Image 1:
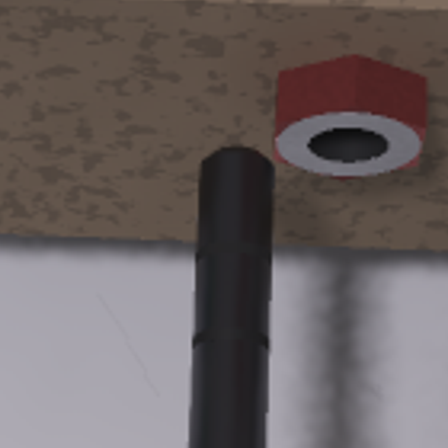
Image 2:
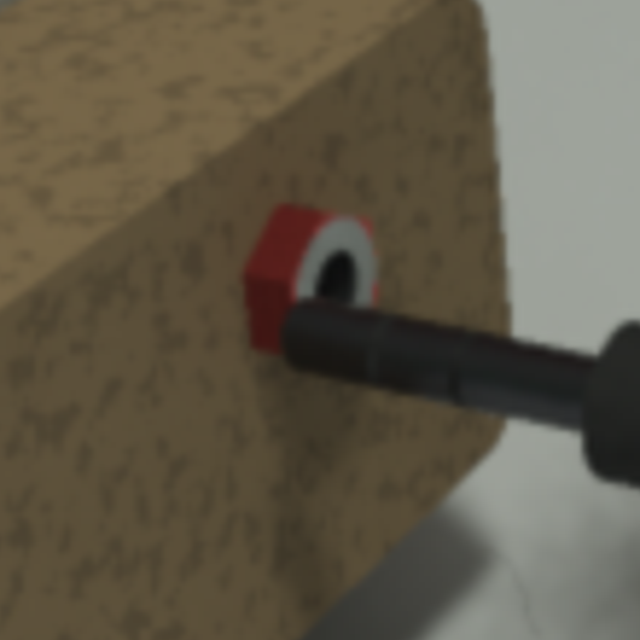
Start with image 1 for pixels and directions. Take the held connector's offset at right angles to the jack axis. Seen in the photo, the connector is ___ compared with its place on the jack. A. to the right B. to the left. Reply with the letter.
B
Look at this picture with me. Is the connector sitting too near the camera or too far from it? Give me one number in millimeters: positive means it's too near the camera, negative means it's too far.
+1.5 mm
